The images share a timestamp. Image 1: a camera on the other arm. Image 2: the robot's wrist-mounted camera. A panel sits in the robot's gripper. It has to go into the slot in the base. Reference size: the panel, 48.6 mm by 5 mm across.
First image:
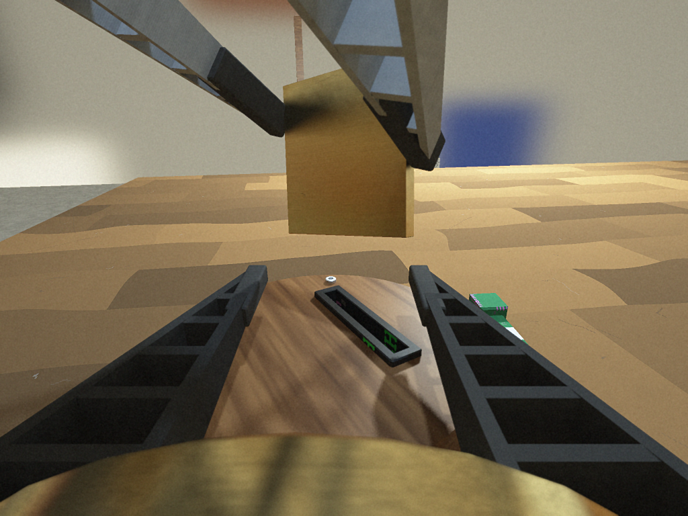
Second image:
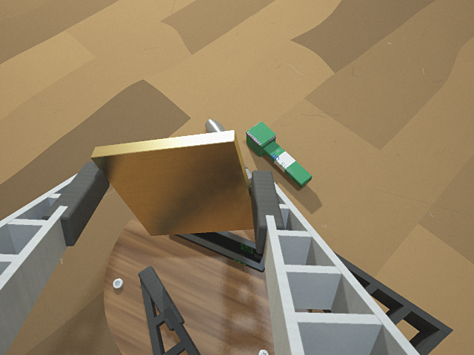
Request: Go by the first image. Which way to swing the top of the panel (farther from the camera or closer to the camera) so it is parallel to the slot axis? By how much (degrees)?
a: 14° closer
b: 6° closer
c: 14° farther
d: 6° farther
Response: a
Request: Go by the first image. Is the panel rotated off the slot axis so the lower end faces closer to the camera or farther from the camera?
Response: Closer
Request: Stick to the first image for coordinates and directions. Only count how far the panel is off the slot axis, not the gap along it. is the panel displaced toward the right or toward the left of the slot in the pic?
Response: toward the left
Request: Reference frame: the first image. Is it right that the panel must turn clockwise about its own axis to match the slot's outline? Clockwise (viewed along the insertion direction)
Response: Yes
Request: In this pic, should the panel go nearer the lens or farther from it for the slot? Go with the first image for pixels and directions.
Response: Farther
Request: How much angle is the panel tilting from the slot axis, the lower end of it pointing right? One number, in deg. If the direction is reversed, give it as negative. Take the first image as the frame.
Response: 1
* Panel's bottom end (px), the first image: (345, 235)
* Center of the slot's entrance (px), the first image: (360, 316)
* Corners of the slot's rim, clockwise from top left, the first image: (324, 292), (336, 289), (408, 347), (394, 352)
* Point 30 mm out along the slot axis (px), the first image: (361, 240)
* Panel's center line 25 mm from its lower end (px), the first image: (343, 158)
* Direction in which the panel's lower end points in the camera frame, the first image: [0.02, 0.99, 0.14]
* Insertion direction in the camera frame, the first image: [0.01, 0.93, 0.38]
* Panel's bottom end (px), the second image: (204, 227)
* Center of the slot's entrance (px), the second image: (218, 239)
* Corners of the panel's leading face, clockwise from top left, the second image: (153, 226), (259, 219), (259, 229), (151, 236)
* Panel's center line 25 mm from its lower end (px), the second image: (186, 193)
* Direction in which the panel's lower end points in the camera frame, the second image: [0.20, 0.63, 0.75]
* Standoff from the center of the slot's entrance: 33.2 mm
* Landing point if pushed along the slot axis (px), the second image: (212, 250)
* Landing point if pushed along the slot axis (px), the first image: (345, 320)
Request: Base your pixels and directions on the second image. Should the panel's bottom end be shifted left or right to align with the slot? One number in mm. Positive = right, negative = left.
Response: 4.5
